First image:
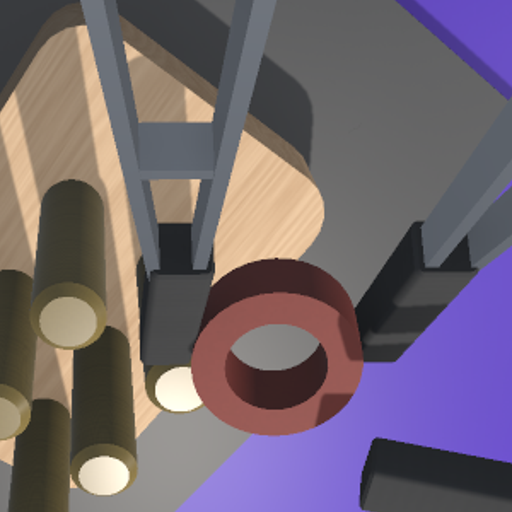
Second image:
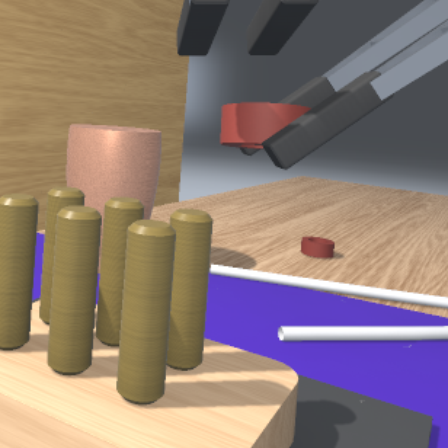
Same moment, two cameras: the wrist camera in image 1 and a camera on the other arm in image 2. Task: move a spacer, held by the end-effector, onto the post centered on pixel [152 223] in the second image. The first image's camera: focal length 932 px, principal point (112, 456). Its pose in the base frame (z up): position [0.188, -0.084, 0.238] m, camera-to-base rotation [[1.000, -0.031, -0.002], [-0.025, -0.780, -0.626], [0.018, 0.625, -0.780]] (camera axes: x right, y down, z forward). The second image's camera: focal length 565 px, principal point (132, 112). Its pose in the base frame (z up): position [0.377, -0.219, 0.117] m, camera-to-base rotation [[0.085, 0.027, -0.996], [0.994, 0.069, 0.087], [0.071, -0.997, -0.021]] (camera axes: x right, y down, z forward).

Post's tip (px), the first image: (182, 389)
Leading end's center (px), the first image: (274, 330)
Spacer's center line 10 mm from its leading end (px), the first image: (275, 363)
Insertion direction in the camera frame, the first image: [-0.02, -0.63, 0.78]
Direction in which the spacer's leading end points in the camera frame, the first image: [0.11, -0.62, 0.78]
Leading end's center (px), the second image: (265, 147)
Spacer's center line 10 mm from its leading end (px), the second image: (266, 113)
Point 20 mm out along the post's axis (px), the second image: (157, 159)
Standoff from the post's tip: 0.027 m
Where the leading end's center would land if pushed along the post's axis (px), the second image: (258, 238)
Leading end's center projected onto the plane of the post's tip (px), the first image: (251, 255)

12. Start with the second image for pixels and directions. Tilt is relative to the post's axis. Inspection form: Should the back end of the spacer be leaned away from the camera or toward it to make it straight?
The back end should be leaned 7° toward the camera.

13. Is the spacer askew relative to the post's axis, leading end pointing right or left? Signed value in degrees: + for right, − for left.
1

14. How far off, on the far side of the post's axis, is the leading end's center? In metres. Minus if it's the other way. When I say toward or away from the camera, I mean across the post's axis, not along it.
-0.005

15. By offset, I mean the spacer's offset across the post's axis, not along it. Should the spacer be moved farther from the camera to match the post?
Yes

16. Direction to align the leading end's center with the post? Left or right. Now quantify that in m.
Left, 0.032 m

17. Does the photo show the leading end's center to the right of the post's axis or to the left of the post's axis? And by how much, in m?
Right, 0.032 m

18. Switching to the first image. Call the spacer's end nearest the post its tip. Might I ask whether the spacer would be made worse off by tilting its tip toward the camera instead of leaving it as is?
No
